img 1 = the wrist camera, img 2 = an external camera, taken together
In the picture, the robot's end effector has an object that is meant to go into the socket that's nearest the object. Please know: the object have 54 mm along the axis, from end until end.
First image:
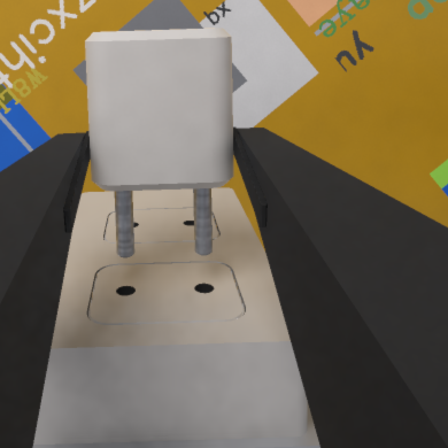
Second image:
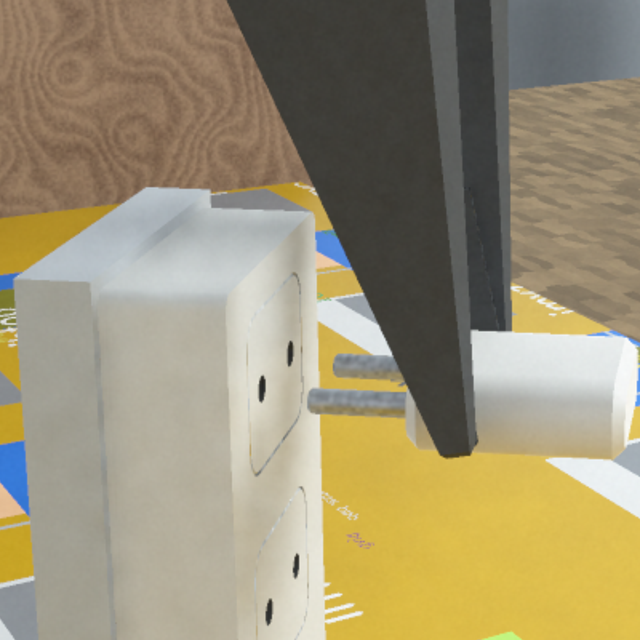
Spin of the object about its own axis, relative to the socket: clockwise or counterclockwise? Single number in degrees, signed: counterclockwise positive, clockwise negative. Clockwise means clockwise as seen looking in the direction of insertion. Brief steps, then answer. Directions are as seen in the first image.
Across its tip, its midline runs from (117, 254) to (212, 252)
Matched to the socket, that would run from (117, 255) to (212, 252)
So it's rolled about 0°
Answer: 0
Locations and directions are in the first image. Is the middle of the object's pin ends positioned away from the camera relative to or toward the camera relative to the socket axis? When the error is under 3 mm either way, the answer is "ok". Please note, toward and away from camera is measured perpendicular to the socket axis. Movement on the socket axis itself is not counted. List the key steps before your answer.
The first image: tip at (164, 253), socket at (165, 289)
The second image: tip at (322, 382), socket at (276, 370)
Let g be the gap along the axis, d the offset away from the first image's camera, and s the offset to the right in the first image
s ≈ 0.2 mm
In the first image it looks 8.1 mm out along the axis: 0.88 g + 0.47 d = 8.1
In the second image it looks 1.7 mm across the axis (down is positive): 0.95 d + 0.32 s = 1.7
Solving: g = 8.3 mm, d = 1.7 mm
Answer: ok
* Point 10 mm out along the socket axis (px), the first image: (163, 249)
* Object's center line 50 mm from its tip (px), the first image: (158, 48)
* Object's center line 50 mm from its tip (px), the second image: (606, 395)
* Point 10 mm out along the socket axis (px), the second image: (332, 373)
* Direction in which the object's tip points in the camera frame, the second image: [-0.99, -0.04, 0.09]
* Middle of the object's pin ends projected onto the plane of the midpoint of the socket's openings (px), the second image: (276, 380)
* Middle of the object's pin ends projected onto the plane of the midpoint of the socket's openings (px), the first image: (165, 285)
